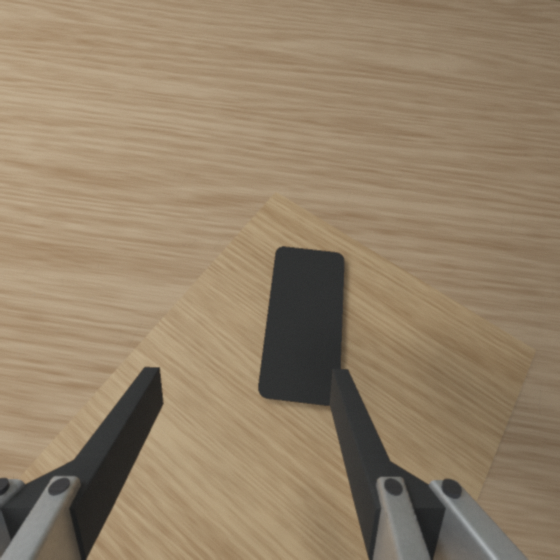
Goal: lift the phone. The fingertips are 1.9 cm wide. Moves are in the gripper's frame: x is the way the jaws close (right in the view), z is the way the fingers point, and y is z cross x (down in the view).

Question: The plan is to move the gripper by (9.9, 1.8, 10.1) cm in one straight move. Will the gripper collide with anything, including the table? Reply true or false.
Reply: false

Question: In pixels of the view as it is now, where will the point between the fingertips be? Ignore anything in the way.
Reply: (388, 325)

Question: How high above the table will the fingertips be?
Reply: 3.8 cm
